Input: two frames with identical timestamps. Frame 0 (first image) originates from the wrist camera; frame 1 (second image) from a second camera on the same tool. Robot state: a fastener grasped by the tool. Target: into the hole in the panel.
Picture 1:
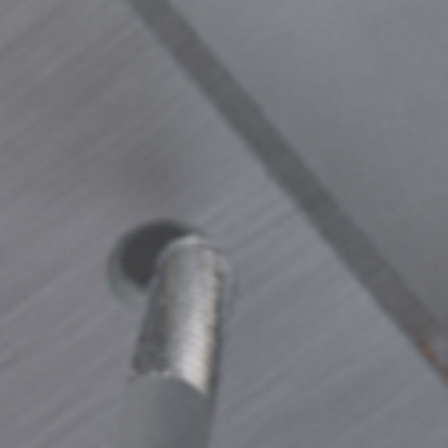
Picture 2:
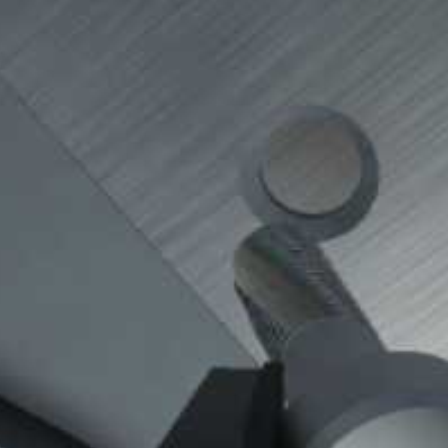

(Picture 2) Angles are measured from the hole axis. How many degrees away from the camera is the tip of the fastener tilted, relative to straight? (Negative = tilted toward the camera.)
5°
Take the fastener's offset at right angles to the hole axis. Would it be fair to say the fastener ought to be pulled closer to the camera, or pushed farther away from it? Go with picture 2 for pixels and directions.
pulled
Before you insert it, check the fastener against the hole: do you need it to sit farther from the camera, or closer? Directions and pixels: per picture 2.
Closer
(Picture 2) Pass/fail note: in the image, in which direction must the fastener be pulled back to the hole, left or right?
Right
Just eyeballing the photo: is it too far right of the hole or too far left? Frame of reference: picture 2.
It's too far left.
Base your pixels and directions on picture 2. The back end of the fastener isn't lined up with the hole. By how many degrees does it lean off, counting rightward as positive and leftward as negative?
+15°
